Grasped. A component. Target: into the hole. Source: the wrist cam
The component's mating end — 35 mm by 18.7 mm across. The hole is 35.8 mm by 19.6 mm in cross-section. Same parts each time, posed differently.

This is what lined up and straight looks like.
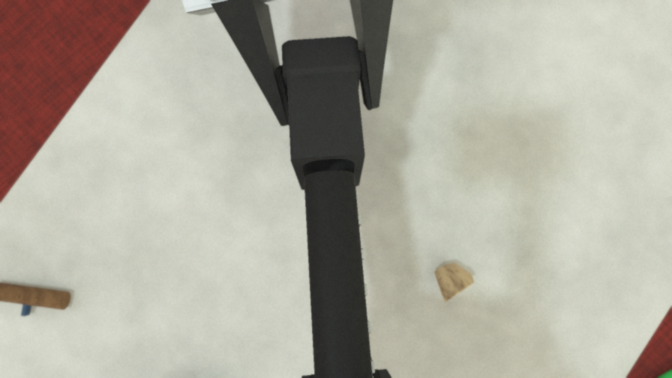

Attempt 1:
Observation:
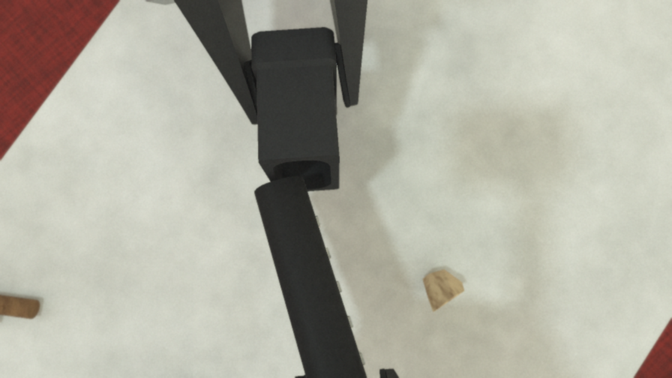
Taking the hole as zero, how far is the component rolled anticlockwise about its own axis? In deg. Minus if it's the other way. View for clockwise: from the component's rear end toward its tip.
-6

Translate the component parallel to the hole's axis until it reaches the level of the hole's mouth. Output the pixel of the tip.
(280, 186)

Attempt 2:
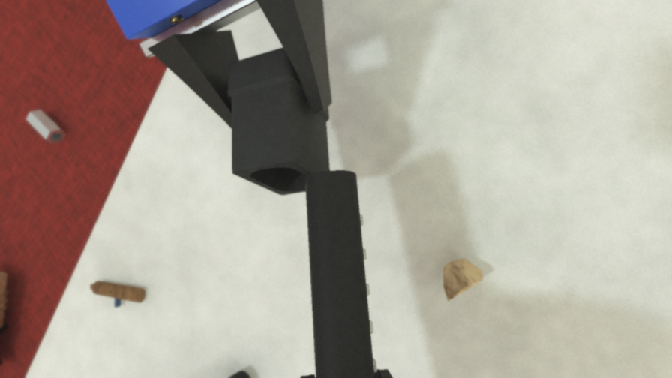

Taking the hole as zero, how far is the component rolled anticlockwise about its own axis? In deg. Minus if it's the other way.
-24

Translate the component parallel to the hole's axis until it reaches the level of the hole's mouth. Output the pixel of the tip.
(328, 171)
